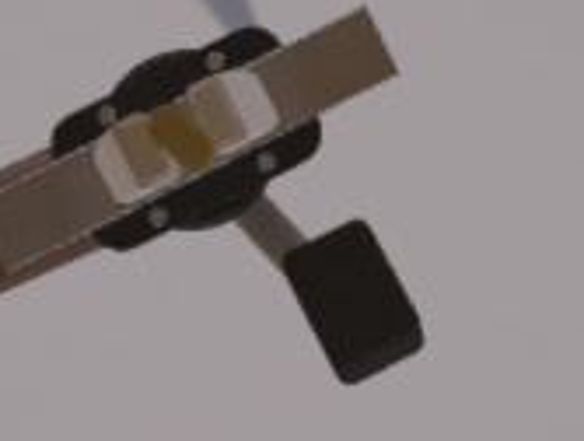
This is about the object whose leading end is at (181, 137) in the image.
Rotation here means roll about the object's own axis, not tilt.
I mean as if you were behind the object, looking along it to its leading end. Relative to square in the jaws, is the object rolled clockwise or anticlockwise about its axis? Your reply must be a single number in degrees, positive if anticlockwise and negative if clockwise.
-19
